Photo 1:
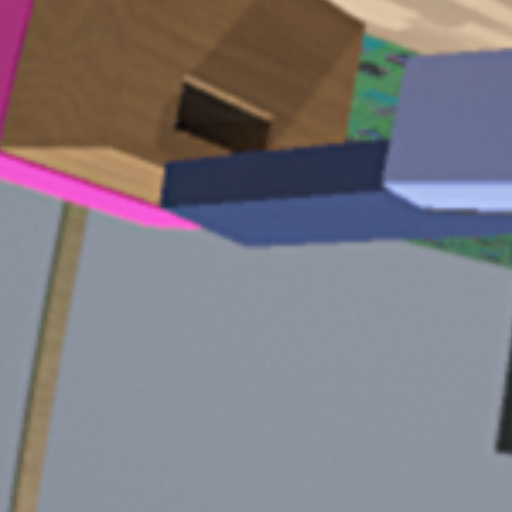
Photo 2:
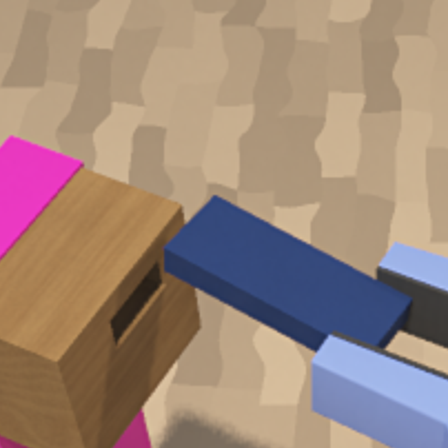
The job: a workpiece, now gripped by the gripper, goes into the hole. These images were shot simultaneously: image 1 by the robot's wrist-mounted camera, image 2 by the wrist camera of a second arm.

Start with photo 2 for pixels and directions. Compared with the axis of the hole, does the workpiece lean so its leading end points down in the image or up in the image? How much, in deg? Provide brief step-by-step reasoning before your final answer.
Leading end at (189, 232)
30 mm back along its center line: (319, 301)
If it were straight, that would be at (324, 282)
The difference has a component of 19.3 px down in the image
At about 5.41 px/mm, that's 19.3 / 5.41 = 3.6 mm
Its back end leans asin(3.6 / 30) = 7° that way, so its leading end points up in the image
Final answer: up, 7°
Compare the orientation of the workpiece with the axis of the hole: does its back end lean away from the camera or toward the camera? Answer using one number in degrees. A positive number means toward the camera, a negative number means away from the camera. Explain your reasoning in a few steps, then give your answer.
If it were straight, the workpiece would be seen about 64° from end-on
It's seen about 66° from end-on
Its back end leans 66 - 64 = 2° away from the camera, so its leading end points toward the camera
Final answer: -2
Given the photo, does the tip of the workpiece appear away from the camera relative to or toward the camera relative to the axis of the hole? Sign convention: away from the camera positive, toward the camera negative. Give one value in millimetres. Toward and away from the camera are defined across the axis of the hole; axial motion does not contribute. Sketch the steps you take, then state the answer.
Photo 2: leading end at (189, 232), hole at (138, 302)
Photo 1: leading end at (206, 206), hole at (227, 124)
Let g be the gap along the axis, d the offset away from photo 2's camera, and s the offset downward in photo 2
s ≈ -16.3 mm
In photo 2 it looks 5.1 mm out along the axis: 0.89 g + 0.46 d + 0.02 s = 5.1
In photo 1 it looks 10.3 mm across the axis (down is positive): -0.92 d - 0.39 s = 10.3
Solving: g = 8.3 mm, d = -4.3 mm
Final answer: -4.3
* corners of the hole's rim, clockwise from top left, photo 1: (187, 79), (274, 121), (265, 165), (176, 128)
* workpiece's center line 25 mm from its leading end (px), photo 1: (378, 193)
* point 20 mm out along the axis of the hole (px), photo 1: (342, 122)
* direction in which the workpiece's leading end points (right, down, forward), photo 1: [-0.88, 0.06, 0.47]
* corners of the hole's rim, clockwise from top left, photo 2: (159, 260), (164, 284), (117, 345), (111, 321)
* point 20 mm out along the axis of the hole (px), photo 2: (224, 335)
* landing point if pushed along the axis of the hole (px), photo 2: (152, 218)
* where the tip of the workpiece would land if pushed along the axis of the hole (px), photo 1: (160, 204)
